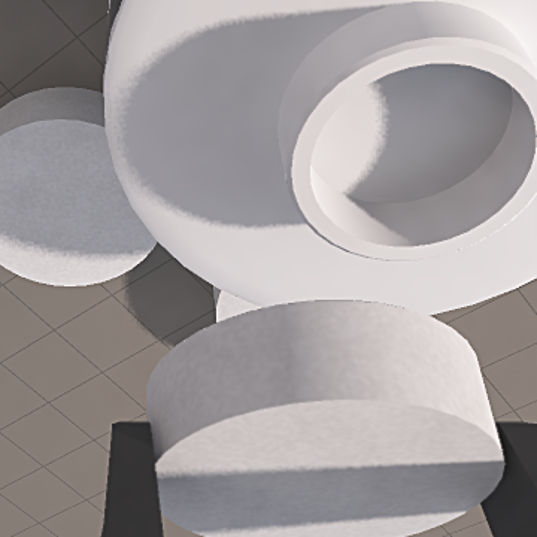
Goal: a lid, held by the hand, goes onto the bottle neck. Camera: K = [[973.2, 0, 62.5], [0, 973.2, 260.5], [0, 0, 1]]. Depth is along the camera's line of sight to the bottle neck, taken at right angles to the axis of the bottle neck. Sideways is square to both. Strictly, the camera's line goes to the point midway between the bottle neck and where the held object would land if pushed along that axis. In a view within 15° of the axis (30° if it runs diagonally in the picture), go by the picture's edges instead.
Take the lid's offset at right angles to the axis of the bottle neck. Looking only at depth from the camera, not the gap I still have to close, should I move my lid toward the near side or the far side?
Toward the near side.

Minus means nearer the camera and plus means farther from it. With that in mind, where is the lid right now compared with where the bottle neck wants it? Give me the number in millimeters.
+10 mm

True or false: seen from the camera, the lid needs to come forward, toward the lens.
True

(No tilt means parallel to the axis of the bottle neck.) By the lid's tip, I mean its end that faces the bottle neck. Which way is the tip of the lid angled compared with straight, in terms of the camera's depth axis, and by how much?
Toward the camera, 13°

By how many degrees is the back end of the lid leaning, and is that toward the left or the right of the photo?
3°, toward the left.

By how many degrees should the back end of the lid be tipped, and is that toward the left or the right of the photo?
3°, toward the right.

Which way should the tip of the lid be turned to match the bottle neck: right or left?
Left

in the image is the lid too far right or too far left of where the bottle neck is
too far left

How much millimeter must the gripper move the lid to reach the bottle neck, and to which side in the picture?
19 mm to the right
